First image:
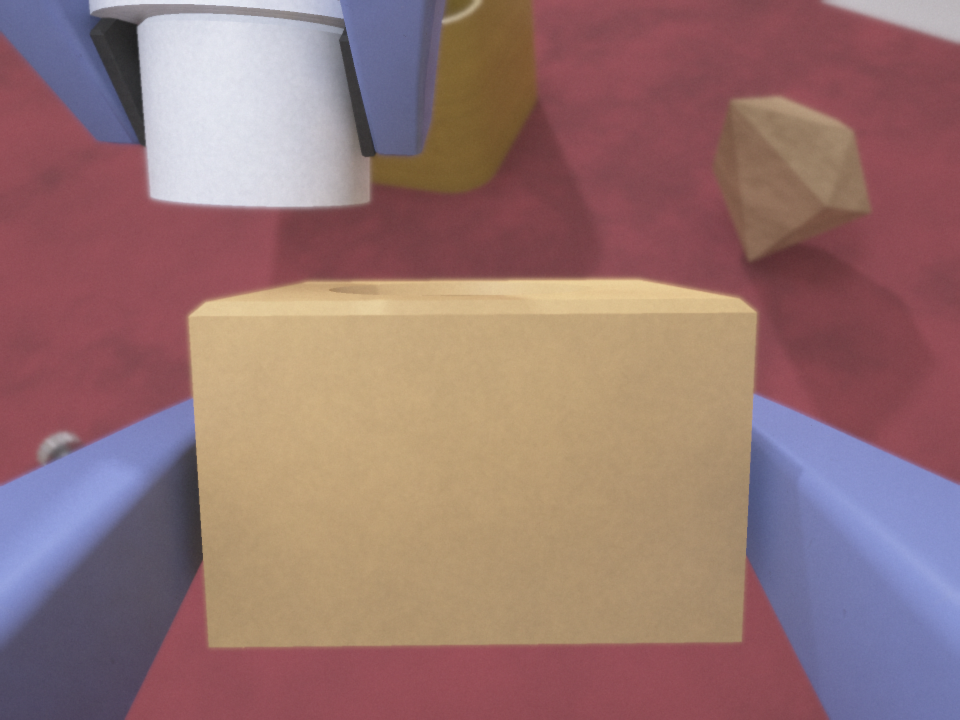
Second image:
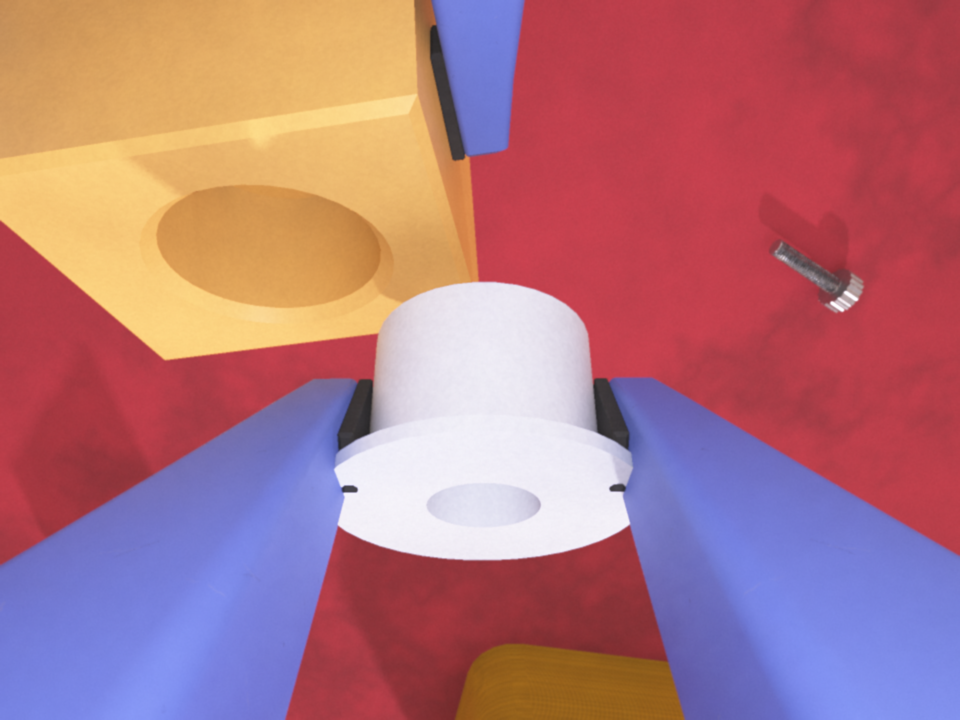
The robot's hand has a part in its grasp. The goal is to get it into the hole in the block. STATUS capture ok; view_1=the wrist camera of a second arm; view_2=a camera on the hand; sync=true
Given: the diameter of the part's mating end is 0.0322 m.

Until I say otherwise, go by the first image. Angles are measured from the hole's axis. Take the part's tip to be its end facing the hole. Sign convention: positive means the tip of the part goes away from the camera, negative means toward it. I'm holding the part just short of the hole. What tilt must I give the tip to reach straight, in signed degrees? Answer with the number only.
-8
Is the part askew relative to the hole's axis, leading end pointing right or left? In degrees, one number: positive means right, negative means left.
-1
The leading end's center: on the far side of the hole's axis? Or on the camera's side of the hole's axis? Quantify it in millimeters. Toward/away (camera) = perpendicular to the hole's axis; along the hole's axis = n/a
15 mm to the far side
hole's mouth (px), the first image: [461, 287]
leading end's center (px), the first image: [264, 197]
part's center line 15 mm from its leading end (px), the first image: [260, 94]
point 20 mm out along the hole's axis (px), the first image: [459, 143]
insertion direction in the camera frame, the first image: [0.01, 0.99, 0.14]
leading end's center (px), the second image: [482, 348]
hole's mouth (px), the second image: [271, 264]
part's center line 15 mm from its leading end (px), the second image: [483, 436]
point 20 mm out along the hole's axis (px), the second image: [263, 382]
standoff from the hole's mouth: 13 mm
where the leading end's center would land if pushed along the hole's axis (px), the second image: [477, 275]
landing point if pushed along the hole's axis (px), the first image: [268, 285]
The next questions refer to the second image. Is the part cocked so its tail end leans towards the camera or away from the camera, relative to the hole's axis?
towards
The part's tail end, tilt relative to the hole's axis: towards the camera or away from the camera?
towards
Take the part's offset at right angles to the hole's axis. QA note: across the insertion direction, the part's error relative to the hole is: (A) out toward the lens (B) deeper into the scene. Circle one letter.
B
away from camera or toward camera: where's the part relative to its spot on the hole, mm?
away from camera, 2 mm
